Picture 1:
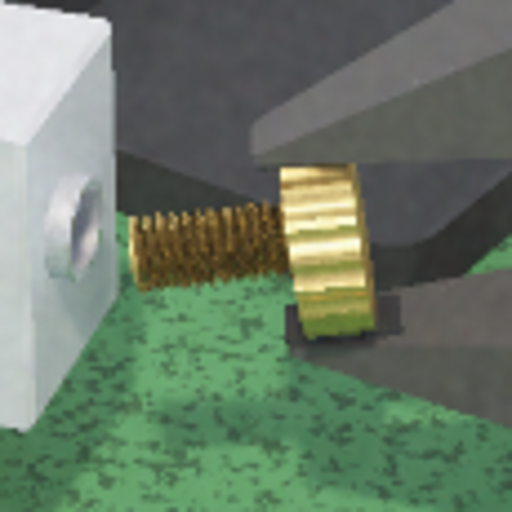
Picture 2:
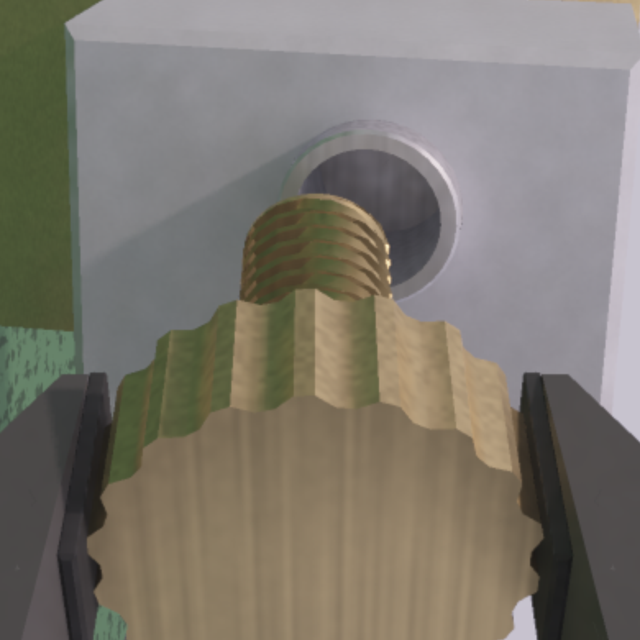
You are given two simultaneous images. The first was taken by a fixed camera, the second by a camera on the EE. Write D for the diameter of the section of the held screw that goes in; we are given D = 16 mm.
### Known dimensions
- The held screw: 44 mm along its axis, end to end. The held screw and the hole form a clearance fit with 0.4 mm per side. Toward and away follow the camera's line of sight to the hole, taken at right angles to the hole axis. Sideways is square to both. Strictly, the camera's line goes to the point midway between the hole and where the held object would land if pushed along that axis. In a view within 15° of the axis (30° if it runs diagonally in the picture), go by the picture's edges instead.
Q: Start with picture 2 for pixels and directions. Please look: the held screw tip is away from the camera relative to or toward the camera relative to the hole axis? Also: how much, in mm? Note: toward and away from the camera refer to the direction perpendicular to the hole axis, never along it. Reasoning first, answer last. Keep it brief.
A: Picture 2: leading end at (315, 249), hole at (366, 220)
Picture 1: leading end at (134, 255), hole at (86, 228)
Let g be the gap along the axis, d the offset away from picture 2's camera, and s the offset to the right in picture 2
s ≈ -4.0 mm
In picture 2 it looks 4.9 mm out along the axis: 0.33 g + 0.94 d + 0.03 s = 4.9
In picture 1 it looks 10.1 mm out along the axis: 0.95 g + 0.29 d - 0.07 s = 10.1
Solving: g = 9.8 mm, d = 1.9 mm
Answer: Away, 1.9 mm
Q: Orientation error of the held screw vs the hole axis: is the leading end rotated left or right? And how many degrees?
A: Left, 14 degrees
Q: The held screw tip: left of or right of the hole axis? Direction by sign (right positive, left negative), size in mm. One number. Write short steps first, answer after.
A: Leading end at (315, 249), hole at (366, 220)
Gap along the axis ≈ 9.7 mm
Pushed straight in, it lands at (327, 222)
Its miss has a component of 35.6 px left
Scale that way ≈ 8.82 px/mm
Offset = 35.6 / 8.82 = 4.0 mm
Answer: -4.0
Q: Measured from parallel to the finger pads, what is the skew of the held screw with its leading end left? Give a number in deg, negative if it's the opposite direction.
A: 0
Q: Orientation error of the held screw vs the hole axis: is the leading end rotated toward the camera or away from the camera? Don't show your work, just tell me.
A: Toward
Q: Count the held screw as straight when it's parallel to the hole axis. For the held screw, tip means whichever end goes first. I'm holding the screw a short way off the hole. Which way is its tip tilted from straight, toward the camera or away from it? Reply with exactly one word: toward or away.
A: toward
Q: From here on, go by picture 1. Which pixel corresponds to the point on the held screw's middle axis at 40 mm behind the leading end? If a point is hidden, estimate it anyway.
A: (340, 233)
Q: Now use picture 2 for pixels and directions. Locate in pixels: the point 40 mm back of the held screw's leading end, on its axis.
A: (315, 528)
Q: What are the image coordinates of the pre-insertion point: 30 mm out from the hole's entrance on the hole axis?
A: (330, 318)
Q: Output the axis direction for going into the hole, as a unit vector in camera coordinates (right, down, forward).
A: [0.15, -0.31, 0.94]
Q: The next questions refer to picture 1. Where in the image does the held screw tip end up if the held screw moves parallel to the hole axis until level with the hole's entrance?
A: (87, 246)
